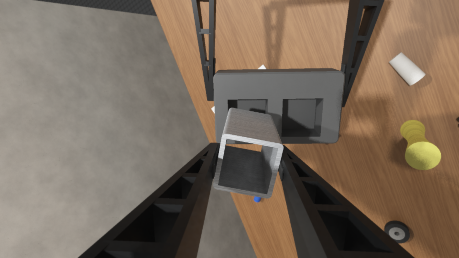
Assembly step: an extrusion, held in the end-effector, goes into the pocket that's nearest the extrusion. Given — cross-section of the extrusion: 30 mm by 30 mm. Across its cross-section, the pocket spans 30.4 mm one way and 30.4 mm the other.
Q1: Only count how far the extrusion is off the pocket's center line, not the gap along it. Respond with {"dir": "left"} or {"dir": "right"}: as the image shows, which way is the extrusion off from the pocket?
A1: {"dir": "left"}
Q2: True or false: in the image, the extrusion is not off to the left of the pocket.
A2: False
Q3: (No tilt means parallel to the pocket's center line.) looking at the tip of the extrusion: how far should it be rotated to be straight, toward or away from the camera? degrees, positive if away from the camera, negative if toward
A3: -2°
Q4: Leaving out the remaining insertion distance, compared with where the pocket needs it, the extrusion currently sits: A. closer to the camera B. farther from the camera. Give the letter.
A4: B
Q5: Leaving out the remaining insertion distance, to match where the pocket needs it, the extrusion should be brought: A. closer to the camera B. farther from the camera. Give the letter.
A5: A
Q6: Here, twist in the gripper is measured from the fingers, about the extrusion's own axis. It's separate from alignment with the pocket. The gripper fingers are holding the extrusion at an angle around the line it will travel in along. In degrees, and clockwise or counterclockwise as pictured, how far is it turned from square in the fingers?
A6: 9 degrees, clockwise
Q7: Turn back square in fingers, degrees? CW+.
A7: -9°
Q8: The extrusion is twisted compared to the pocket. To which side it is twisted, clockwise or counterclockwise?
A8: Clockwise
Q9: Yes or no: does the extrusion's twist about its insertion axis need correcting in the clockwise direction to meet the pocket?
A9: No
